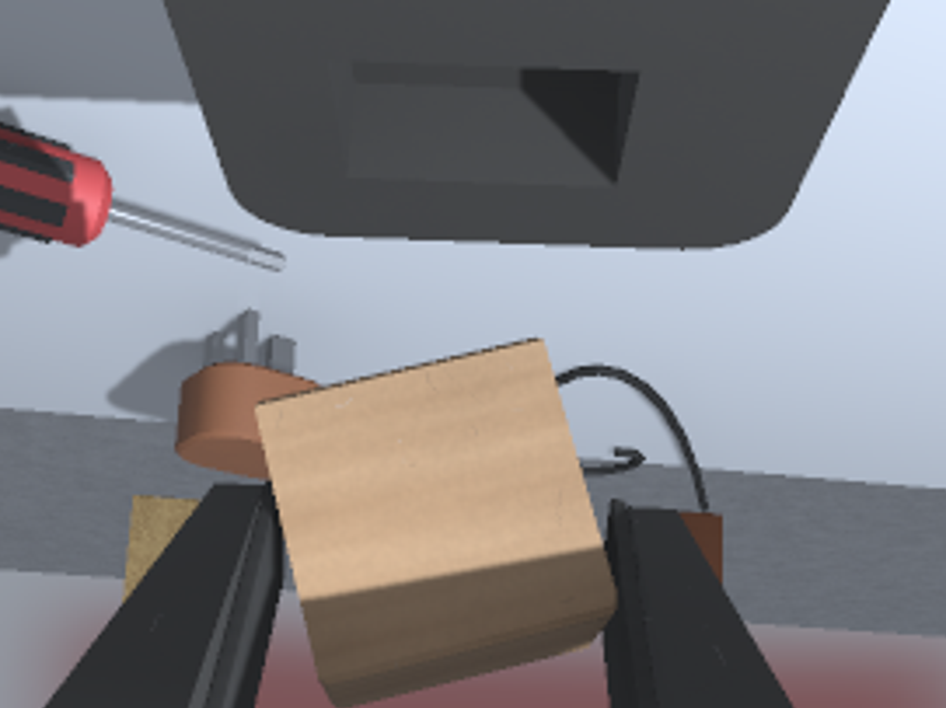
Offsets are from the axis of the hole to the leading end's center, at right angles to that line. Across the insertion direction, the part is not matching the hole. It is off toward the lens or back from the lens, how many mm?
Back from the lens, 6.8 mm.

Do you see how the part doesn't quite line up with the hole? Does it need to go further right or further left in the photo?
It needs to go further right.

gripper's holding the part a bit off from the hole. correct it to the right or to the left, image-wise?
to the right

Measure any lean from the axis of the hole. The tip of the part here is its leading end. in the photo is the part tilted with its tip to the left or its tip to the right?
left
